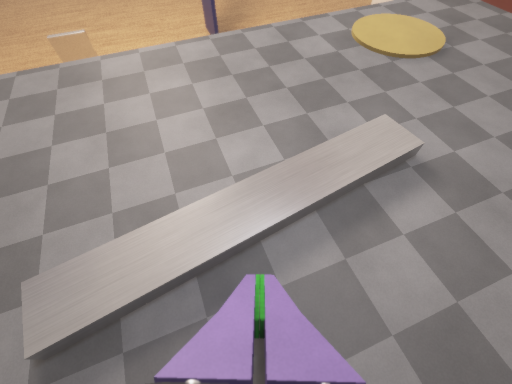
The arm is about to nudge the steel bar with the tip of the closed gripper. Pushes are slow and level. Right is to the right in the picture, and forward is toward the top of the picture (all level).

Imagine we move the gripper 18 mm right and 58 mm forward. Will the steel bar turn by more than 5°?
Yes

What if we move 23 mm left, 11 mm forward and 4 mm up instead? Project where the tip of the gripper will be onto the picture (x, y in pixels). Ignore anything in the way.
[215, 258]

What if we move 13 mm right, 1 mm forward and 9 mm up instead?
[285, 275]

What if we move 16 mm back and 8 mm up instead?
[260, 313]

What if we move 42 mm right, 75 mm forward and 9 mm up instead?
[323, 160]

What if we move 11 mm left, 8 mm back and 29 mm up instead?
[232, 284]
